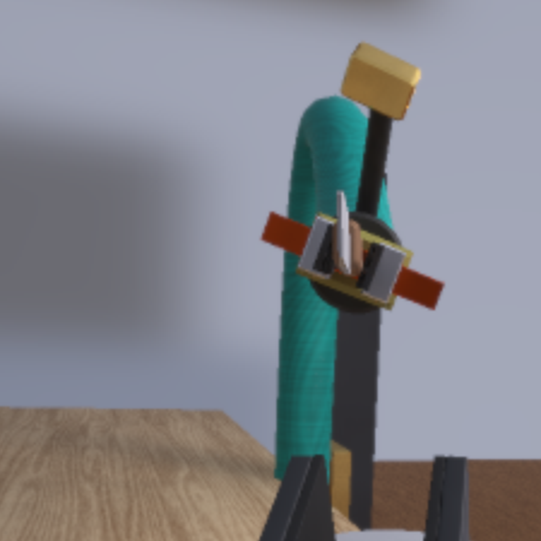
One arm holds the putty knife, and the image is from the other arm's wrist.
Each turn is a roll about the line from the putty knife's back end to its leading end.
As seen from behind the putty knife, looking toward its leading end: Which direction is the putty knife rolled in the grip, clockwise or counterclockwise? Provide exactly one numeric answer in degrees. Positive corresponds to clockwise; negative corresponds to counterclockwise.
22
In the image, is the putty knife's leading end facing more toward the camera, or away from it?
Toward
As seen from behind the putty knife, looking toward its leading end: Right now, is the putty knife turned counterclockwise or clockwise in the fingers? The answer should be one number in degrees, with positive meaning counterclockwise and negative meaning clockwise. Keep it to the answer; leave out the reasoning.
-22
